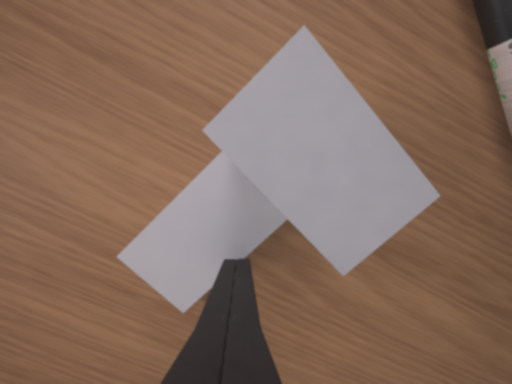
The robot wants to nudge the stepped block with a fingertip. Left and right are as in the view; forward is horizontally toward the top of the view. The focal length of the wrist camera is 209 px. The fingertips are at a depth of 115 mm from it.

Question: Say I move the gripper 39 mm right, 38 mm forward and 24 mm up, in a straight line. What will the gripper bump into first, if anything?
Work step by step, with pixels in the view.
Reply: Path of the gripper's tip: [237, 267] to [327, 211]
Height above the table: 16 mm to 40 mm
After 39 mm, a finger hits the stepped block at [309, 228].
Answer: The stepped block

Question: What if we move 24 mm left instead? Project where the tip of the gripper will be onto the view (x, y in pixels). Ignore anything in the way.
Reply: [194, 268]
